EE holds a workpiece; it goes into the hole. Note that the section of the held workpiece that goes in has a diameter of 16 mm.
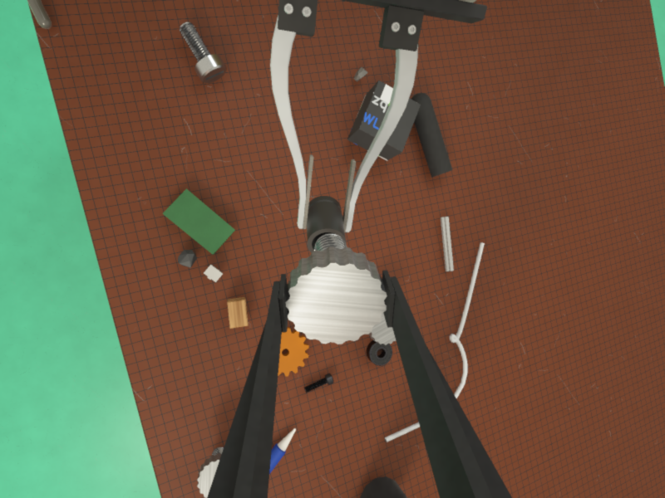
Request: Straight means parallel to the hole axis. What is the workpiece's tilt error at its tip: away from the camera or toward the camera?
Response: The tip is off by 13° away from the camera.
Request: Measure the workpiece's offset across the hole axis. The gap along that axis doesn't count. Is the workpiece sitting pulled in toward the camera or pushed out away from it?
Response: Pulled in toward the camera, 11.6 mm.
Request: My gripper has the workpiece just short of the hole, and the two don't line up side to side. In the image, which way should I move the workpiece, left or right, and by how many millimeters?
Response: Left, 1.7 mm
